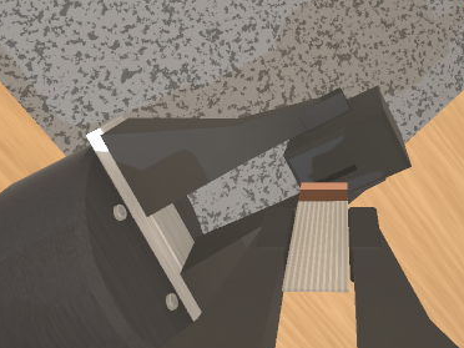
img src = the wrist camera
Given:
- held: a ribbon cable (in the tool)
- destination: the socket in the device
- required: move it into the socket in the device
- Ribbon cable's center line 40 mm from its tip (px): [316, 278]
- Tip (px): [324, 184]

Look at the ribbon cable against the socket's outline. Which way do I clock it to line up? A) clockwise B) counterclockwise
B

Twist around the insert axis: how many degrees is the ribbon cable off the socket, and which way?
25°, clockwise
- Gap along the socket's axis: 3.5 mm
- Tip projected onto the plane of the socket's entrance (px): [325, 179]
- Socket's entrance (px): [334, 176]

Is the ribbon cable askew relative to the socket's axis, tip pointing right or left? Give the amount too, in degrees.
Left, 2°

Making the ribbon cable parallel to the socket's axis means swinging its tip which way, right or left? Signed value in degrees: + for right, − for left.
2

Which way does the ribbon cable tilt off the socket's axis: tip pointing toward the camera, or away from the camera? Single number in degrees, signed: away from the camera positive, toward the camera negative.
-3

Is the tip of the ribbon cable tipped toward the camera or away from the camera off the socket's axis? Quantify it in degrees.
Toward, 3°
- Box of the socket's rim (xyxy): [312, 165, 357, 188]

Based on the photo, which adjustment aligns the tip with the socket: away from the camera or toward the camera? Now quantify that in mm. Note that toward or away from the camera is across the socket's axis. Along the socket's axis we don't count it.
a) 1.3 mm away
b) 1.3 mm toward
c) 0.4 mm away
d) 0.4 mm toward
b
